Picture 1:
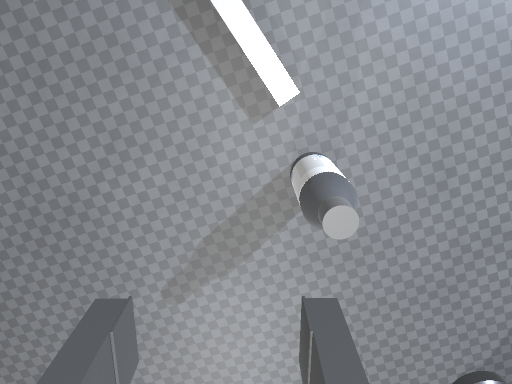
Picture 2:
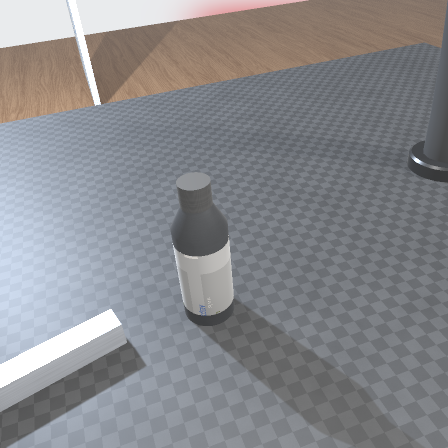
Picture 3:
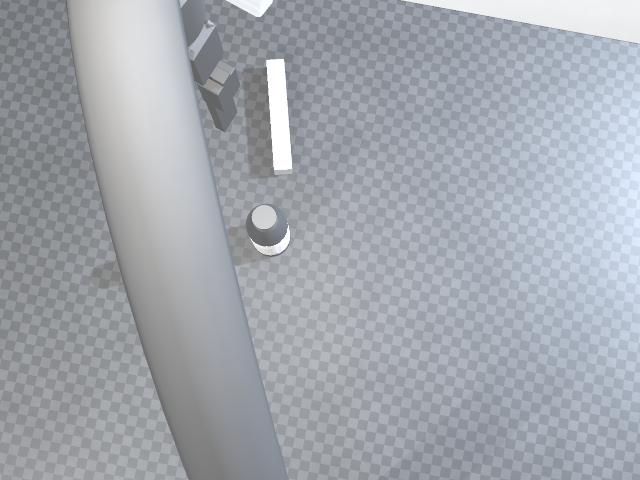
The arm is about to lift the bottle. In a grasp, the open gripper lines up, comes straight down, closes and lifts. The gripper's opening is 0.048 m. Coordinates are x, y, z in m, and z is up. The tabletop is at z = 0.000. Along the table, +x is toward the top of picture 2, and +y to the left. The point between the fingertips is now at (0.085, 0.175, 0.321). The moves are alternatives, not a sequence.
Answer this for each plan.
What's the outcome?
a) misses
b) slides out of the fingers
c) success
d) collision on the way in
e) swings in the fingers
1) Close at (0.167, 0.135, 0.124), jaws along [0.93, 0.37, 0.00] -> c
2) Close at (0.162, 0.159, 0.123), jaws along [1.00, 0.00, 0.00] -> b
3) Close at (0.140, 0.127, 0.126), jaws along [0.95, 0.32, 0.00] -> d
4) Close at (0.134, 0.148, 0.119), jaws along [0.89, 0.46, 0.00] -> d
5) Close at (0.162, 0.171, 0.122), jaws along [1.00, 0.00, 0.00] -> a
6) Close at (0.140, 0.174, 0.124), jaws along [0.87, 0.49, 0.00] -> a
